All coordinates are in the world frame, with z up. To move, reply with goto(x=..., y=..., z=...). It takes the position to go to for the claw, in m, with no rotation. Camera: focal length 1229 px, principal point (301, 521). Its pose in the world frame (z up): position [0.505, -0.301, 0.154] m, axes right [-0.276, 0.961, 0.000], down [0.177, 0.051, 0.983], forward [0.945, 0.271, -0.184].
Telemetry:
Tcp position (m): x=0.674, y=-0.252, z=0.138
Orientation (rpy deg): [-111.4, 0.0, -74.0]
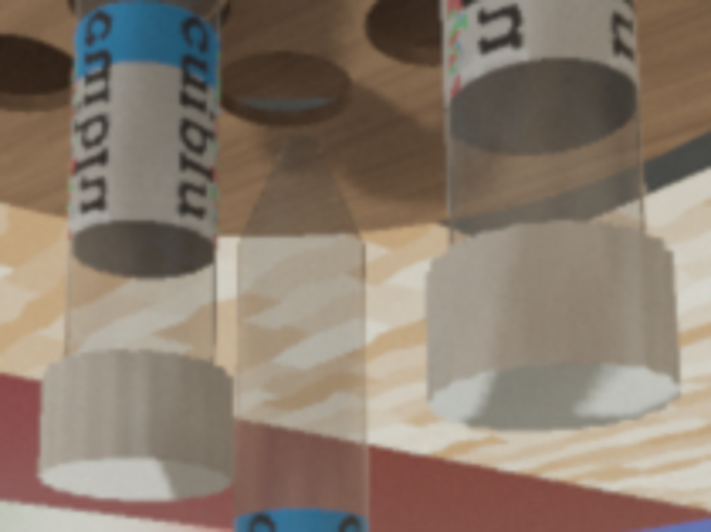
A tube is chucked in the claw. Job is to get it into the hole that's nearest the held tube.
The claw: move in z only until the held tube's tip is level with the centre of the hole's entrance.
goto(x=0.674, y=-0.252, z=0.130)
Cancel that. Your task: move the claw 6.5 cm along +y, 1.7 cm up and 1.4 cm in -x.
goto(x=0.660, y=-0.187, z=0.155)
